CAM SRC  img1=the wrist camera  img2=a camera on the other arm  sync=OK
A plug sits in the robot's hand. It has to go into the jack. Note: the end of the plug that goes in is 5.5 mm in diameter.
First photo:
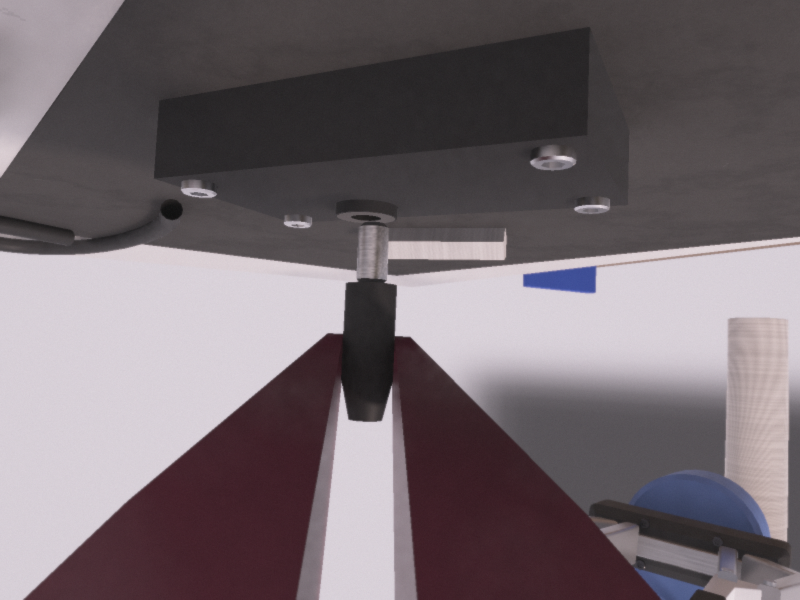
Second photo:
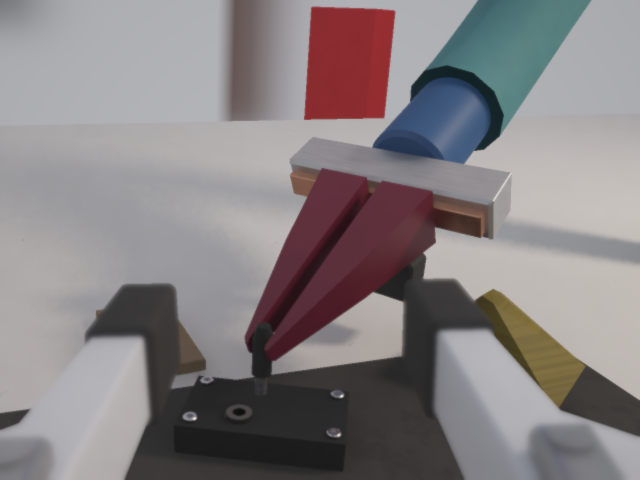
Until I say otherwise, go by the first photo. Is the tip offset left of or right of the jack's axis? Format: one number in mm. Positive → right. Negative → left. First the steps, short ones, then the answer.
Tip at (374, 223), jack at (366, 217)
Gap along the axis ≈ 3.5 mm
Pushed straight in, it lands at (375, 204)
Its miss has a component of 8.4 px right
Scale that way ≈ 5.26 px/mm
Offset = 8.4 / 5.26 = 1.6 mm
Final answer: 1.6
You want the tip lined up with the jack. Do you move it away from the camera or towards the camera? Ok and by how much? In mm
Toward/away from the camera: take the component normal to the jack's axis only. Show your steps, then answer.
The first photo: tip at (374, 223), jack at (366, 217)
The second photo: tip at (260, 394), jack at (239, 412)
Let g be the gap along the axis, d the offset away from the first photo's camera, and s the offset to the right in the first photo
s ≈ 1.6 mm
In the first photo it looks 1.0 mm out along the axis: 0.98 g + 0.19 d = 1.0
In the second photo it looks 9.5 mm across the axis (right is positive): -0.63 d + 0.78 s = 9.5
Solving: g = 3.6 mm, d = -13.1 mm
Final answer: Away, 13.1 mm
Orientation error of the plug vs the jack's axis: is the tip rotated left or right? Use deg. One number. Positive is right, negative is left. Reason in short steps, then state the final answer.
Tip at (374, 223)
30 mm back along its center line: (366, 391)
If it were straight, that would be at (366, 391)
The difference has a component of 0.0 px left
At about 5.66 px/mm, that's 0.0 / 5.66 = 0.0 mm
Its back end leans asin(0.0 / 30) = 0° that way
Final answer: 0
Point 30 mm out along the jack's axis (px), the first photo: (359, 368)
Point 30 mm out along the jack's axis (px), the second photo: (241, 352)
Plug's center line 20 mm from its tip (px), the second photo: (262, 355)
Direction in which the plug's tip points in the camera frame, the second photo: [-0.07, 0.94, 0.33]
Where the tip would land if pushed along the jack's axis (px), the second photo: (260, 400)
